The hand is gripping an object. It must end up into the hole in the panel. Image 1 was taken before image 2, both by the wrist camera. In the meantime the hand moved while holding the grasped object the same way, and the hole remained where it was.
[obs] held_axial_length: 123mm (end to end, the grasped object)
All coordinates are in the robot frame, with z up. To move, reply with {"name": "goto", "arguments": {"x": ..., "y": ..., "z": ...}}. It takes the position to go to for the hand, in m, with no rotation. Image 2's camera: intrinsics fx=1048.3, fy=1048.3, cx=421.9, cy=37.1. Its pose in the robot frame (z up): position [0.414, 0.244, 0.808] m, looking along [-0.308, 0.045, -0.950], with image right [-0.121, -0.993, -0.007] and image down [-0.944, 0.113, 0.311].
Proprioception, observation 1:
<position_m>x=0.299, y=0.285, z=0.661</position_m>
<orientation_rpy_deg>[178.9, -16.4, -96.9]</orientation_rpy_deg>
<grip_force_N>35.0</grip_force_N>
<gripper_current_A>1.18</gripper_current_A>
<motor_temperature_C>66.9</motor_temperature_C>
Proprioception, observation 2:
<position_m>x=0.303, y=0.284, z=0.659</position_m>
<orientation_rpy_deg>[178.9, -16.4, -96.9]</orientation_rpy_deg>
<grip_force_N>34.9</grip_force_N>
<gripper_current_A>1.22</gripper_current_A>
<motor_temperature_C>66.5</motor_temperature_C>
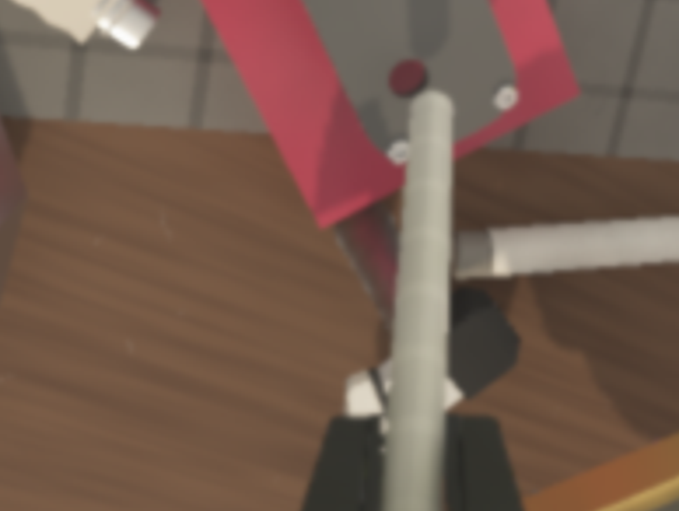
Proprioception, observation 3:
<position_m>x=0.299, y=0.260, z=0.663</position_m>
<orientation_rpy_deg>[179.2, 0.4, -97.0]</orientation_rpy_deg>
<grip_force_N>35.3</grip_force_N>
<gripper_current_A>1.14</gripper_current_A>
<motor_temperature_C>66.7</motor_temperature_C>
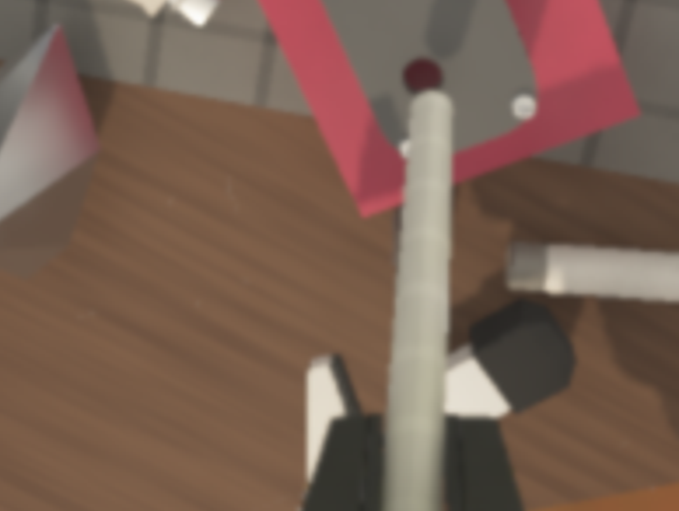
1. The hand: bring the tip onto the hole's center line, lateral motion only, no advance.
{"name": "goto", "arguments": {"x": 0.302, "y": 0.262, "z": 0.663}}
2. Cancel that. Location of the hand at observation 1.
x=0.299, y=0.285, z=0.661
